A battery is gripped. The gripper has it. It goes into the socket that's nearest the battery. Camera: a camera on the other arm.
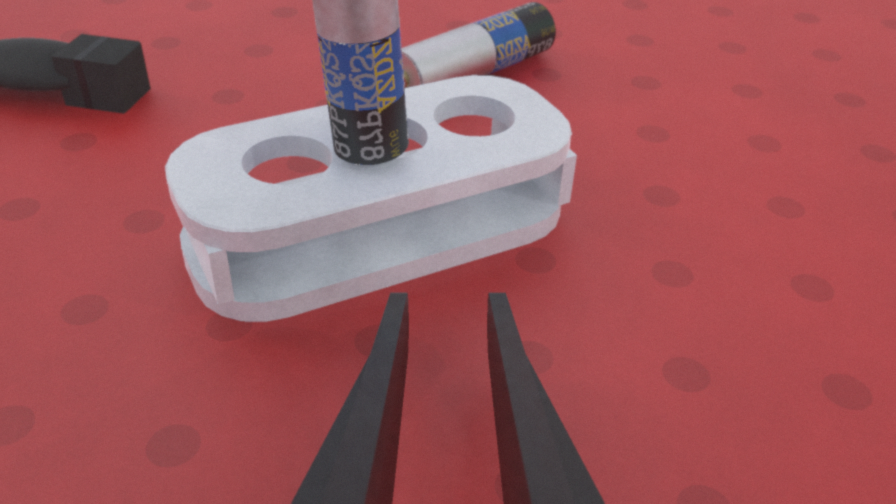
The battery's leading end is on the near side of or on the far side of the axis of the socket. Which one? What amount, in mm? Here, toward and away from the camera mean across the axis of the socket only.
5.6 mm to the near side
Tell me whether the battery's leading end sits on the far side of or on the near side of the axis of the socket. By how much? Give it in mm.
5.6 mm to the near side
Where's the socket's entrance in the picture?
[385, 136]
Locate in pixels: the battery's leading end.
[371, 146]
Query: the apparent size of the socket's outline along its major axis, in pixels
86
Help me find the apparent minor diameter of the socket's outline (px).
45
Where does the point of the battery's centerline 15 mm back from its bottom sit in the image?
[363, 73]
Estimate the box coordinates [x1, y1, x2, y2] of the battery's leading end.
[333, 127, 408, 166]
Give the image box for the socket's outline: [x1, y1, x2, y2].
[341, 114, 427, 159]
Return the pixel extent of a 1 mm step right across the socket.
5.1
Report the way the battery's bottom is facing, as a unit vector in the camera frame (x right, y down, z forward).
[0.04, 0.78, 0.63]
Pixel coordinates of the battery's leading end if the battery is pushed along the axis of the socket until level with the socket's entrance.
[371, 151]
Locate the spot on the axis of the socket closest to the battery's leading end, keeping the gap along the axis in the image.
[384, 130]
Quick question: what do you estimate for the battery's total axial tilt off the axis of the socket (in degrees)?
4
